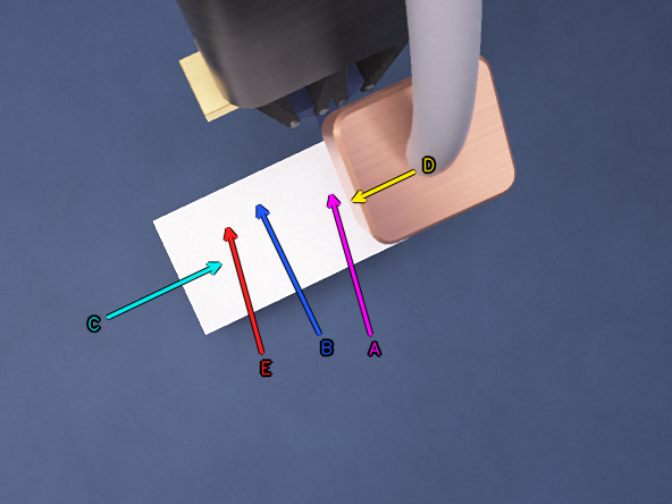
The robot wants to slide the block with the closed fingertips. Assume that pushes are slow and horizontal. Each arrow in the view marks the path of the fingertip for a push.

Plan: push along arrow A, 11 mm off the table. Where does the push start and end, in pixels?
From (370, 334) to (331, 196)

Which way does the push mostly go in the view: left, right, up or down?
up

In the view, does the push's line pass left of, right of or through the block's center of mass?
Right of it

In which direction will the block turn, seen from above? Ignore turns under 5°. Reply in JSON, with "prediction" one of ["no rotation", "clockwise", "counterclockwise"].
{"prediction": "counterclockwise"}
